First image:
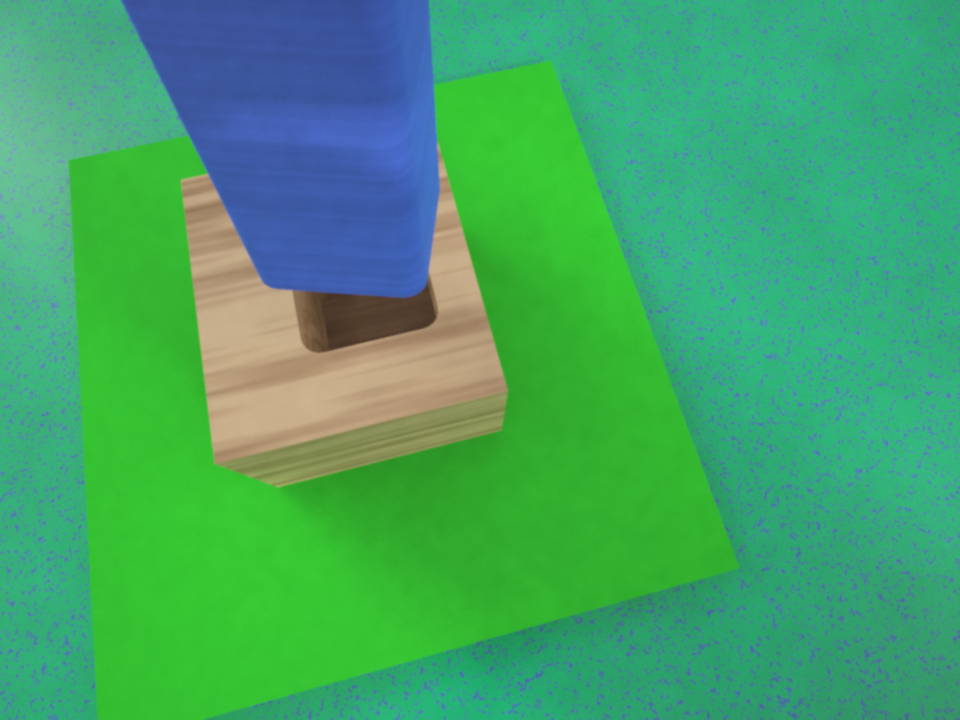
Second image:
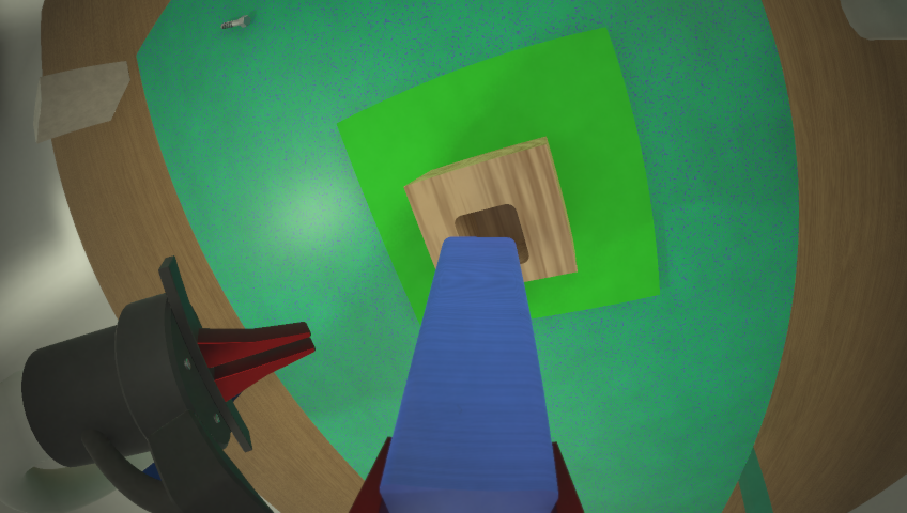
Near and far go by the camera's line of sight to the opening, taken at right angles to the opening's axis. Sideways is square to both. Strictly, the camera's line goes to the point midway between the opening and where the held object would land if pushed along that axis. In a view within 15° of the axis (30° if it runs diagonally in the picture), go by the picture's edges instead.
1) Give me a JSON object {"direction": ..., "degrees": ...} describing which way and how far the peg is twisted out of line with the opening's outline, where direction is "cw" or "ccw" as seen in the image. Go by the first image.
{"direction": "cw", "degrees": 19}
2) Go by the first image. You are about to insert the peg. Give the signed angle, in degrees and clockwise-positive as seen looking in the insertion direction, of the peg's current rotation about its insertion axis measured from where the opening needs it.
+19°
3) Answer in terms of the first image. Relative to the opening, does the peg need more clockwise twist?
No.
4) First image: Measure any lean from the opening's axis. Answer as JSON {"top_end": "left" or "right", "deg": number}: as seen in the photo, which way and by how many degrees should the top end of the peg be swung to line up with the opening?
{"top_end": "left", "deg": 5}
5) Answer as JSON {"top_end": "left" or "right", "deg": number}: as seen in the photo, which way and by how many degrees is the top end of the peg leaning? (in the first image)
{"top_end": "right", "deg": 5}
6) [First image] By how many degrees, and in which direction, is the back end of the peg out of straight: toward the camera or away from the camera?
9°, away from the camera
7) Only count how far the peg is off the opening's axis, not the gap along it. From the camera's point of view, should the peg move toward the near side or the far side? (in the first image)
Toward the far side.
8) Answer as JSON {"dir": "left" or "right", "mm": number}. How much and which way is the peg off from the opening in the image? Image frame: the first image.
{"dir": "right", "mm": 2.9}
